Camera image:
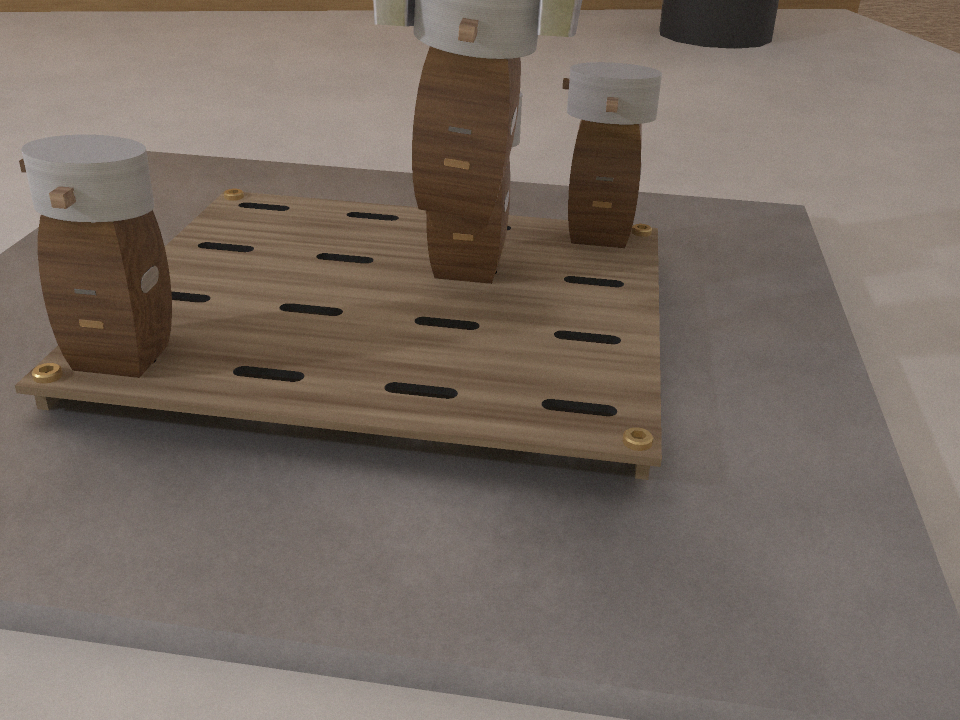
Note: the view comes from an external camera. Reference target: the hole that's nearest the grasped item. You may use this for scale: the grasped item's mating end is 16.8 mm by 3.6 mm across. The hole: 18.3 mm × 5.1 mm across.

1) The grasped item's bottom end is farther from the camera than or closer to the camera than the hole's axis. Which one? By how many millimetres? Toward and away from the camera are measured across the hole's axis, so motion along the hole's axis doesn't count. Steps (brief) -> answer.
Bottom at (456, 228), hole at (446, 323)
Gap along the axis ≈ 30.0 mm
Pushed straight in, it lands at (454, 330)
Its miss has a component of 7.3 px closer to the camera
Scale that way ≈ 1.73 px/mm
Offset = 7.3 / 1.73 = 4.2 mm
Answer: closer, 4.2 mm
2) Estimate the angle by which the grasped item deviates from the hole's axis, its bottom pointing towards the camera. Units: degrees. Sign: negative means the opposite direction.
-9
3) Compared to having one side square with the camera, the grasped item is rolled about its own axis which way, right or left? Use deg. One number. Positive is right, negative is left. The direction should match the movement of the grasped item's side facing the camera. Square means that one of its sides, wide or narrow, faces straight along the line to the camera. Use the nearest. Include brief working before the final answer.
Across its bottom, its midline runs from (431, 224) to (481, 233)
Square to the camera, that would run from (431, 226) to (481, 231)
So it's rolled about 8° left
Answer: -8
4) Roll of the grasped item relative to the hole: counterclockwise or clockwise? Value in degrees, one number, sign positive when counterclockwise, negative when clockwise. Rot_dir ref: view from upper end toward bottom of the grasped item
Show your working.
Across its bottom, its midline runs from (431, 224) to (481, 233)
Matched to the hole, that would run from (431, 224) to (481, 233)
So it's rolled about 0°
Answer: 0
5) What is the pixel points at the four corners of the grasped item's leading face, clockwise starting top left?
(432, 221), (482, 230), (480, 235), (430, 227)
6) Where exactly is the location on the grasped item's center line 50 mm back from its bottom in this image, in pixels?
(474, 39)
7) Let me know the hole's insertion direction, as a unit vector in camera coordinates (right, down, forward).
[-0.03, 0.86, 0.51]
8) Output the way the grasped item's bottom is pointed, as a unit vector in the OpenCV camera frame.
[-0.10, 0.77, 0.63]
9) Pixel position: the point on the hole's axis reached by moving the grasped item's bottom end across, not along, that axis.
(448, 222)
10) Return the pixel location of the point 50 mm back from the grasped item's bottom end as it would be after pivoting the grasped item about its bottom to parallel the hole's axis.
(460, 28)
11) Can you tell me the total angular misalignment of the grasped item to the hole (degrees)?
10°
